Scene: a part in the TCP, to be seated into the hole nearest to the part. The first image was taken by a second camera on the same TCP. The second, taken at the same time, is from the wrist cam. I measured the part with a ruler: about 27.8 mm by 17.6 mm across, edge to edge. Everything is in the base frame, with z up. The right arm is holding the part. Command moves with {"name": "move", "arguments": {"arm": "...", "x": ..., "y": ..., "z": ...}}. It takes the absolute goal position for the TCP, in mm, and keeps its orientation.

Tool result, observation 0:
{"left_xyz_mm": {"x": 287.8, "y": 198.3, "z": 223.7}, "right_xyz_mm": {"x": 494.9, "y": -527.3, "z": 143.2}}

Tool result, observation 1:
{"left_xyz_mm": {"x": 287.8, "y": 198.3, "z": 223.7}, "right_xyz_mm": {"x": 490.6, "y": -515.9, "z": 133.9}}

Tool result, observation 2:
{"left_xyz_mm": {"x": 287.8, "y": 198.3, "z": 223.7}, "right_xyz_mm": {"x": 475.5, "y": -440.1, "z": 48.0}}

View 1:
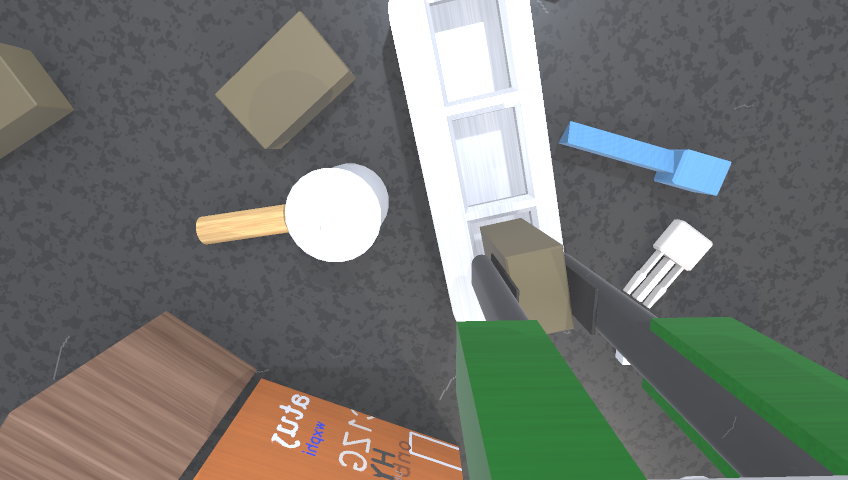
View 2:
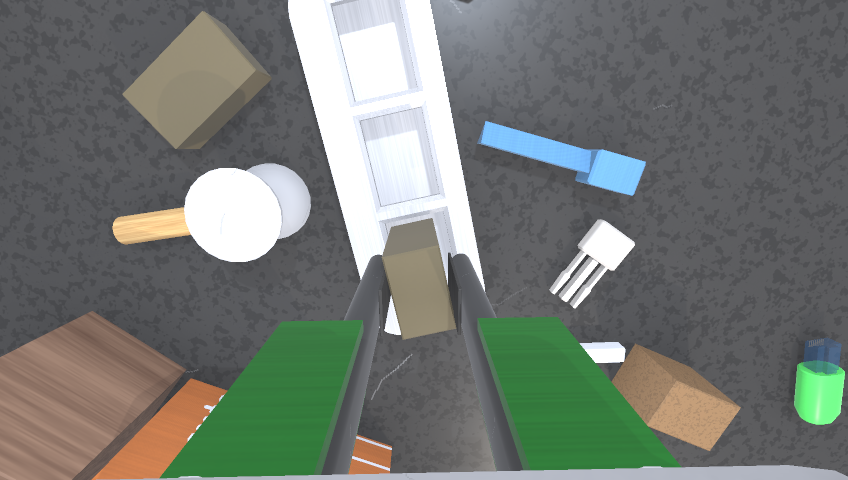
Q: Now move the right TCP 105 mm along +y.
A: {"name": "move", "arguments": {"arm": "right", "x": 475.5, "y": -335.1, "z": 48.0}}
